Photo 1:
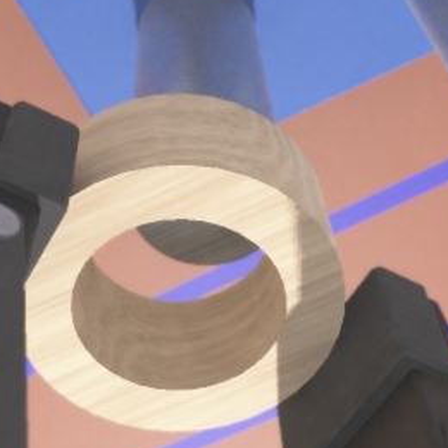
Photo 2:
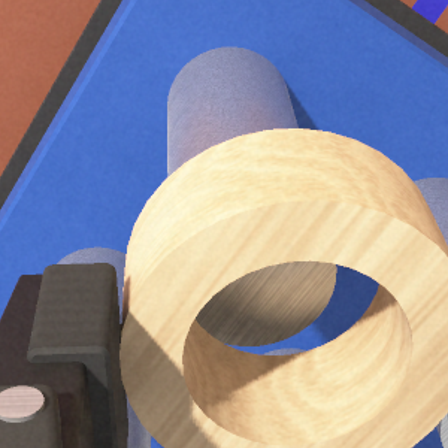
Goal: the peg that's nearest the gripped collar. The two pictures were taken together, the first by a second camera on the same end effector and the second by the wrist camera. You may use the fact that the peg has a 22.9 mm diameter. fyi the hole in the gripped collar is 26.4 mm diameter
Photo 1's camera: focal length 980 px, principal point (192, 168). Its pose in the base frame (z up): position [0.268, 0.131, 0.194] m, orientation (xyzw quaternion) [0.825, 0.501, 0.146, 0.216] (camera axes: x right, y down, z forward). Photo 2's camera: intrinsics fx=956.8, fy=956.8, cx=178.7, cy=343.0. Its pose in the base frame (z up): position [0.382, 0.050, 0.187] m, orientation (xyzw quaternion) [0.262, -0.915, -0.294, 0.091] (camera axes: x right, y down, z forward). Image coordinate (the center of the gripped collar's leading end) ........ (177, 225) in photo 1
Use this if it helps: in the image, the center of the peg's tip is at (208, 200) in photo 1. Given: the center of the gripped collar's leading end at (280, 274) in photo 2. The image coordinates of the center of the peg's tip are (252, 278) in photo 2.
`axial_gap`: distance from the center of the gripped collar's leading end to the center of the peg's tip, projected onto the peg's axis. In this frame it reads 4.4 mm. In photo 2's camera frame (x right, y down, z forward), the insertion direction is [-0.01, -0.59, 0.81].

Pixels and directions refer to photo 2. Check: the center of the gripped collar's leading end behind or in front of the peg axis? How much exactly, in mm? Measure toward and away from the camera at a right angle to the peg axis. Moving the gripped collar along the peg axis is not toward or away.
2.7 mm in front

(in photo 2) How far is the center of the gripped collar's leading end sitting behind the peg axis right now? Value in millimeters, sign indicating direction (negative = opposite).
-2.7

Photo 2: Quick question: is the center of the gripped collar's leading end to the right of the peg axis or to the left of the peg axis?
right

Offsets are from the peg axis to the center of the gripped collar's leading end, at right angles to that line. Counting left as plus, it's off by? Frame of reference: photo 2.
-3.8 mm
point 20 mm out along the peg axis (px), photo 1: (215, 285)
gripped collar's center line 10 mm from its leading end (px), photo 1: (178, 267)
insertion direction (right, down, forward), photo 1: [-0.03, -0.50, 0.86]
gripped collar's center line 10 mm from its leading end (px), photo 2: (289, 317)
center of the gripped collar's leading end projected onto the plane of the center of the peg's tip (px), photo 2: (277, 257)
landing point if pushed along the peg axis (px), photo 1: (176, 208)
